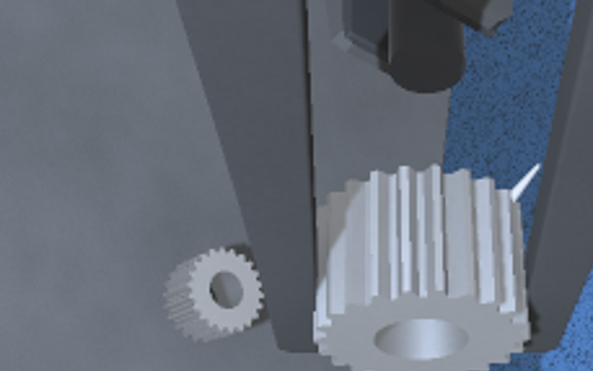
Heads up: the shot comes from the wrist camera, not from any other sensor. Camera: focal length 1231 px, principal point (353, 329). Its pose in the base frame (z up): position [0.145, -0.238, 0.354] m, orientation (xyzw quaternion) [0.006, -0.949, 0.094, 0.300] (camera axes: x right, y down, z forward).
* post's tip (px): (427, 67)
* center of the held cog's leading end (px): (418, 221)
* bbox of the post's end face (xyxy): [389, 40, 466, 93]
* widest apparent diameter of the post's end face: 77 px
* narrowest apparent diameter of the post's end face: 53 px
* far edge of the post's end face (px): (428, 93)
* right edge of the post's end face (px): (466, 65)
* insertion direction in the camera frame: [0.00, -0.86, 0.51]
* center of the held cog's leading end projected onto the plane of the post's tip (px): (413, 66)
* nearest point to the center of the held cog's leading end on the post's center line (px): (434, 222)
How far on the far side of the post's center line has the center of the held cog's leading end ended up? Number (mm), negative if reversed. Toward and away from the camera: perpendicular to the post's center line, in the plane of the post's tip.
0
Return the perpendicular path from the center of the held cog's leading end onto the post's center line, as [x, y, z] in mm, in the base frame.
[-1.7, 0.1, 1.1]
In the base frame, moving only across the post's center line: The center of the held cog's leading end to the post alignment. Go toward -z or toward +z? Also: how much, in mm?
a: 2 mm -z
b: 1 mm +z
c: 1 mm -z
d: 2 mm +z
b
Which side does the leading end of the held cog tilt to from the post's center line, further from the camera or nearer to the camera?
nearer
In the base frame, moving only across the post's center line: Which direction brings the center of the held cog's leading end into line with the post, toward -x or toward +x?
-x
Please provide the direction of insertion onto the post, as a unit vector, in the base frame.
[-0.23, -0.94, -0.26]
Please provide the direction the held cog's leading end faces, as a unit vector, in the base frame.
[-0.18, -0.97, -0.18]
